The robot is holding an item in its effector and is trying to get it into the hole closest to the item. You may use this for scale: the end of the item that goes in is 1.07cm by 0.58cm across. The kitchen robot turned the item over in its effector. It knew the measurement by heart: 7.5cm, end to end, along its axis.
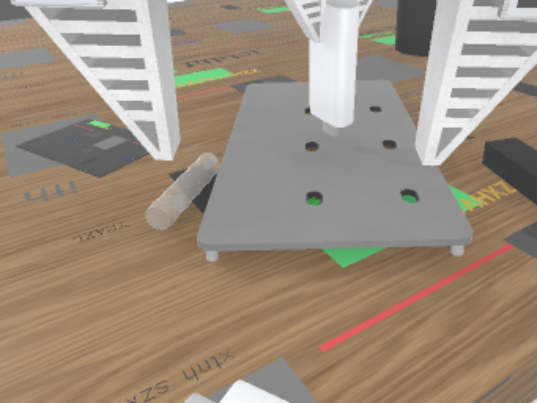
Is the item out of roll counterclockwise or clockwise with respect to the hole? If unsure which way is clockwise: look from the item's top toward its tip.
counterclockwise
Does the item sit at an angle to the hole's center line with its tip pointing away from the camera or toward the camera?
away
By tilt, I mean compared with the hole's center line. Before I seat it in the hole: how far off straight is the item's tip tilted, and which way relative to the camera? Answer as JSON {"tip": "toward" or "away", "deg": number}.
{"tip": "away", "deg": 11}
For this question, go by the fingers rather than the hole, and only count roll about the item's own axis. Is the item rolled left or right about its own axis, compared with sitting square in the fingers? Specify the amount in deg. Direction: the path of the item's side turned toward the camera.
Hard to tell from this view: probably between 1° right and 40° right. A closer look or another angle would help.
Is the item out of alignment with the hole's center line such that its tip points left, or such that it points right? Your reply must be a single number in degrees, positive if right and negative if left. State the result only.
-1
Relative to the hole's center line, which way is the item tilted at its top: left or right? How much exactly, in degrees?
right, 1°
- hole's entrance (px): (311, 146)
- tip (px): (330, 131)
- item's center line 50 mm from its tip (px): (332, 48)
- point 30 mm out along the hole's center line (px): (310, 96)
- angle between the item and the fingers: 0°
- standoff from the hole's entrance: 8.6 mm
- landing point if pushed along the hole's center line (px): (330, 145)
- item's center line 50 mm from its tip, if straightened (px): (330, 42)
